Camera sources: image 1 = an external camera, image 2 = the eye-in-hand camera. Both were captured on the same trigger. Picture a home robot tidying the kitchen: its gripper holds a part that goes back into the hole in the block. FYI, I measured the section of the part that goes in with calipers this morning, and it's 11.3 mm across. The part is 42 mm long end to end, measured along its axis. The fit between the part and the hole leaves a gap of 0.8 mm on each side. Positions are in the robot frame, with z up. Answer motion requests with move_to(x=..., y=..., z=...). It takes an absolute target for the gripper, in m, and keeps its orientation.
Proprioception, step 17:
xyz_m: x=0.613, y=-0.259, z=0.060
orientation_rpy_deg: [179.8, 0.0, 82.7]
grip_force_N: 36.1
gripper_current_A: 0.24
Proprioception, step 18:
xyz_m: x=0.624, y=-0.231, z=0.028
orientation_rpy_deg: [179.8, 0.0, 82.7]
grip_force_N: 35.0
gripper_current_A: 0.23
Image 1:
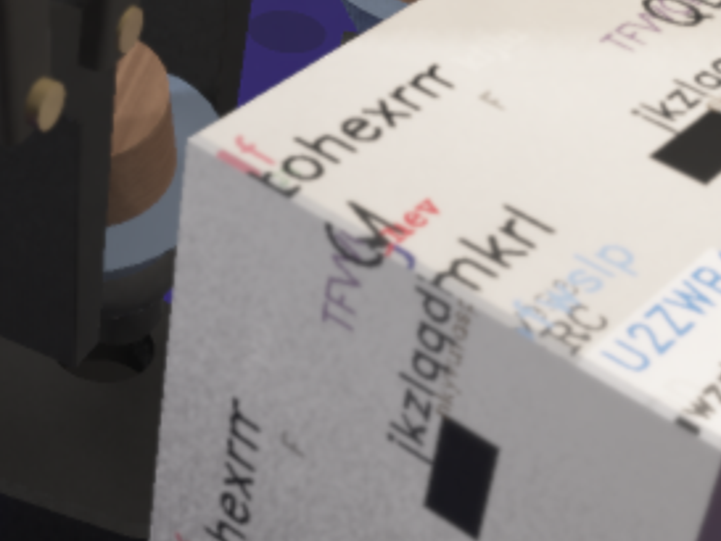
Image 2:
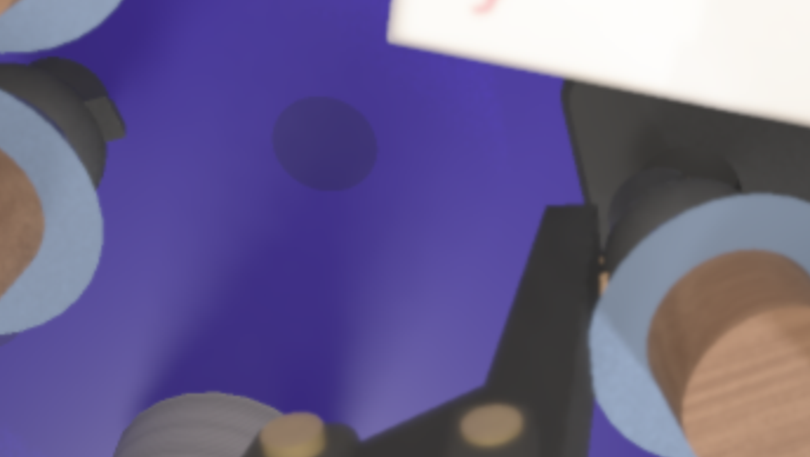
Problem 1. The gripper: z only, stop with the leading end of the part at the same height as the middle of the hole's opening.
move_to(x=0.624, y=-0.231, z=0.025)

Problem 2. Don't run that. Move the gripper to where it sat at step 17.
move_to(x=0.613, y=-0.259, z=0.060)
